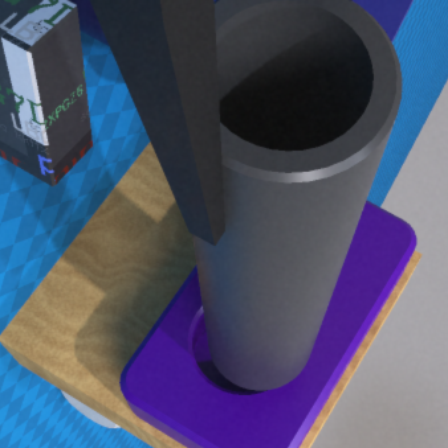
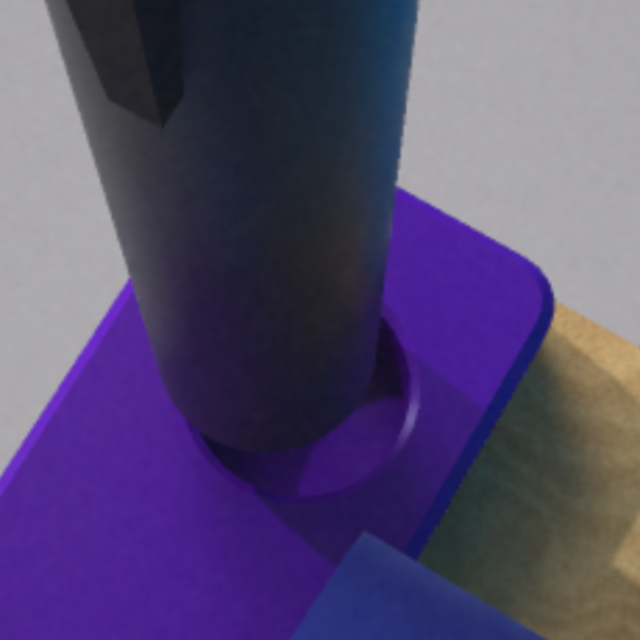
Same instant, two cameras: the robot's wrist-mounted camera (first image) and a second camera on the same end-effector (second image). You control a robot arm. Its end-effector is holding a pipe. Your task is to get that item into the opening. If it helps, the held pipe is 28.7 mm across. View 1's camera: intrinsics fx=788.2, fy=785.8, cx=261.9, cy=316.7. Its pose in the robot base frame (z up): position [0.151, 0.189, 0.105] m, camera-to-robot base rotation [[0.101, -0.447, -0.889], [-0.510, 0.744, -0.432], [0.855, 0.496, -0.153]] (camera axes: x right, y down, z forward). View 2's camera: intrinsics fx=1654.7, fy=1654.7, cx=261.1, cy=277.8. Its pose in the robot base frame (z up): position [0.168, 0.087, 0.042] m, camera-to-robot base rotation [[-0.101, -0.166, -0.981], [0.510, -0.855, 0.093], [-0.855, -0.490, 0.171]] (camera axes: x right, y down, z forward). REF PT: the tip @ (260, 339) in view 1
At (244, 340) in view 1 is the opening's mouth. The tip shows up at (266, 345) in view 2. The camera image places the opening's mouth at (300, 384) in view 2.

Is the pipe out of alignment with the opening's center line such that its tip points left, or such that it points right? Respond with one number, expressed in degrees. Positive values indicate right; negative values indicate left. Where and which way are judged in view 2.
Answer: 0

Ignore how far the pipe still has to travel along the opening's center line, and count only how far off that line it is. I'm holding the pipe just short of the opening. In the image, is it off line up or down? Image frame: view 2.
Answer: up

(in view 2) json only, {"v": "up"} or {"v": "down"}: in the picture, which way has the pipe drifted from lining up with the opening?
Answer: {"v": "up"}

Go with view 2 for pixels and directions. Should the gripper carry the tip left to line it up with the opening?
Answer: No

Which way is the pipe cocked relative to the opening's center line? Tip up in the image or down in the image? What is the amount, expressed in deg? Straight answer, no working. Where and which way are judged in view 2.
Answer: Down, 3 deg
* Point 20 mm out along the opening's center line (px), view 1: (245, 316)
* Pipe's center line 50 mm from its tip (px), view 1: (266, 279)
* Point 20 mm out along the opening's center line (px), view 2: (298, 349)
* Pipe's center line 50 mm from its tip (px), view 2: (253, 199)
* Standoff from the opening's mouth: 1.0 cm
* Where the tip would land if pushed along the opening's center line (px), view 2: (268, 363)
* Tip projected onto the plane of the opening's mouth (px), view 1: (259, 350)

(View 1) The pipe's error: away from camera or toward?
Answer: Toward the camera.

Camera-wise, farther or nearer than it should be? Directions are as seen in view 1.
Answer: Nearer
